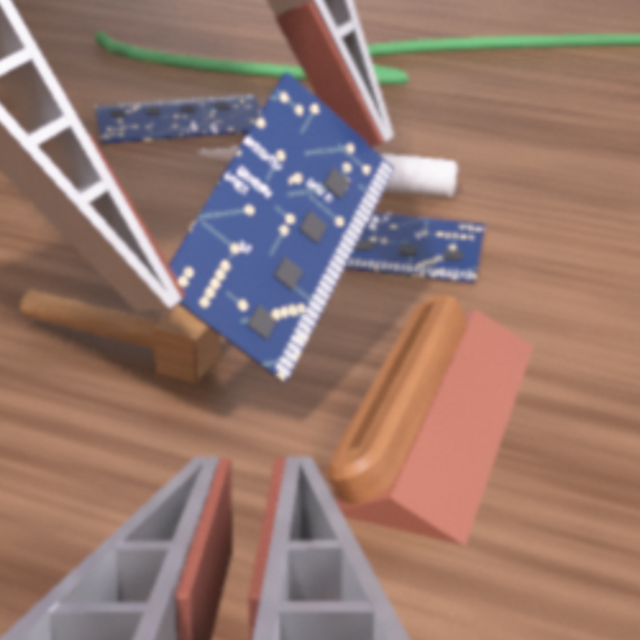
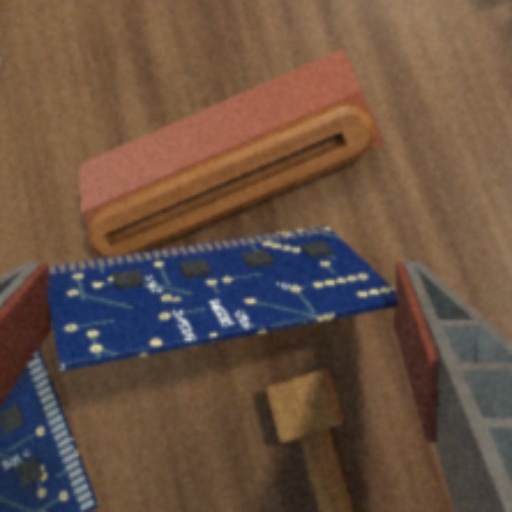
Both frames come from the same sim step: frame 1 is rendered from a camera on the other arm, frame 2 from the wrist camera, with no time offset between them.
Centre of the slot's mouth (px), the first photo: (395, 368)
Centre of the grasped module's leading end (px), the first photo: (342, 269)
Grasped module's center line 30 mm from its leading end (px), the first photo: (251, 195)
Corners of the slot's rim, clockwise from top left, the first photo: (424, 304), (436, 300), (360, 446), (345, 450)
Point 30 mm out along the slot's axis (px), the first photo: (339, 264)
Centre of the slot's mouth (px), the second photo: (224, 189)
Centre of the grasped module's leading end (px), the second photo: (194, 247)
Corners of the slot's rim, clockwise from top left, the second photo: (103, 234), (341, 131), (347, 144), (109, 247)
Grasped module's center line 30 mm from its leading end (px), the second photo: (232, 310)
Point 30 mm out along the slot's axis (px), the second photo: (212, 227)
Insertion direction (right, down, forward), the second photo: [0.00, -0.17, 0.99]
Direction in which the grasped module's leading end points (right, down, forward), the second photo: [-0.36, -0.24, 0.90]
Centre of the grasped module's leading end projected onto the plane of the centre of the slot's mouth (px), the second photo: (207, 212)
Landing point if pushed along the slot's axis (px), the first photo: (390, 358)

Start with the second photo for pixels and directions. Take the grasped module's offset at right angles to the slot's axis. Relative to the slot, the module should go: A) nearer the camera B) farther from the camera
A

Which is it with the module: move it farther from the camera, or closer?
Move it closer to the camera, 7 mm.

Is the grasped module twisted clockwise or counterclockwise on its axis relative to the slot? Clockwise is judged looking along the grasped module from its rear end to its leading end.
Clockwise

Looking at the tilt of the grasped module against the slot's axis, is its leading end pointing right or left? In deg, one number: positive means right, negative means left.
-22

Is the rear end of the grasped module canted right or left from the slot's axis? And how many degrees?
Right, 22°
